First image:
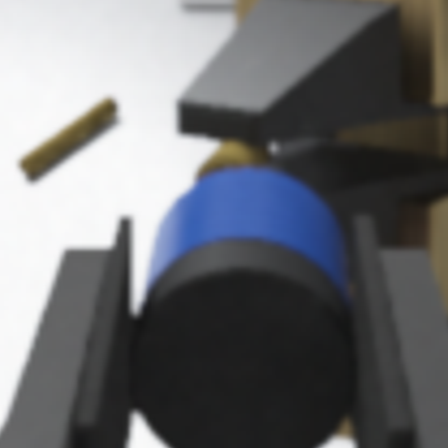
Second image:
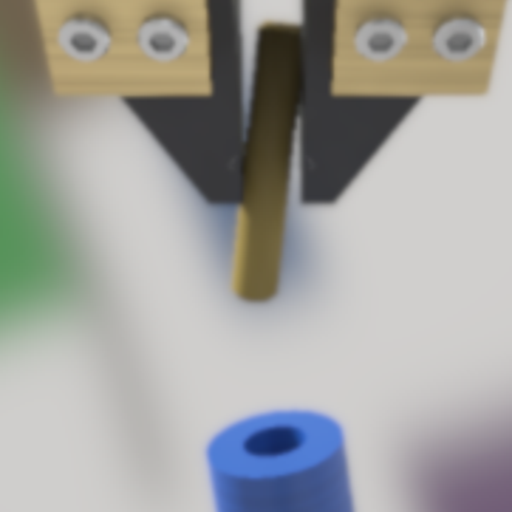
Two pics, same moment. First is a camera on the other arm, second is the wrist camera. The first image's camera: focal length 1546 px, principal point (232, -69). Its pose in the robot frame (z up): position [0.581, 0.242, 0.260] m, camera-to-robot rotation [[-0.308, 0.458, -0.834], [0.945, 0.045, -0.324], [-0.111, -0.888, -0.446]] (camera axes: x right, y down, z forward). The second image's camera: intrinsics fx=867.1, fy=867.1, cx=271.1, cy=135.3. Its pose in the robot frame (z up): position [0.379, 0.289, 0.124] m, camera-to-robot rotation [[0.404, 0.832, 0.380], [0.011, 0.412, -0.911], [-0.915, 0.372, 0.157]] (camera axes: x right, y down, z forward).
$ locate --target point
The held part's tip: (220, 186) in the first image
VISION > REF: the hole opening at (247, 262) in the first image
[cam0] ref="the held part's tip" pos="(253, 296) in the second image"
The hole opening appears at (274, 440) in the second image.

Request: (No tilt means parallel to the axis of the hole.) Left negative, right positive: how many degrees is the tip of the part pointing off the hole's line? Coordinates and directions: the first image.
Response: -4°
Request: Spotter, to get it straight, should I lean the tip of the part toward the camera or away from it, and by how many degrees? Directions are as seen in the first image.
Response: Away from the camera, 14°
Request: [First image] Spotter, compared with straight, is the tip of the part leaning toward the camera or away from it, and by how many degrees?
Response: Toward the camera, 14°
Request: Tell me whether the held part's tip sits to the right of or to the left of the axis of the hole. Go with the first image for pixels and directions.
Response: left
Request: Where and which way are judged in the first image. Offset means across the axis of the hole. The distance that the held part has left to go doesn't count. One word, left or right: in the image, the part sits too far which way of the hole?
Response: left
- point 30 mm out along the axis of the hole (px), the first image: (251, 158)
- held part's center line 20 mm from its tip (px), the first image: (235, 166)
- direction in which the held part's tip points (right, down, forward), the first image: [-0.09, -0.04, -1.00]
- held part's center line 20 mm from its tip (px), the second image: (267, 163)
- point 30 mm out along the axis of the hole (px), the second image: (244, 240)
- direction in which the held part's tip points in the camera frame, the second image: [-0.10, 0.98, 0.18]
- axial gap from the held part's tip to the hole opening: 20.6 mm
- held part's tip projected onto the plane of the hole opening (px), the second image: (274, 430)
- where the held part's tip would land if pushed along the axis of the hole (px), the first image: (213, 260)
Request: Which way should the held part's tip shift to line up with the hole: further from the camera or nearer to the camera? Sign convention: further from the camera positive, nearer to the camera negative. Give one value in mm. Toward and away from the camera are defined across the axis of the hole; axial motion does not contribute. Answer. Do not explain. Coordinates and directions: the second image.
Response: -3.5
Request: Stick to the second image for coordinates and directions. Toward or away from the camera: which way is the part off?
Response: Away from the camera
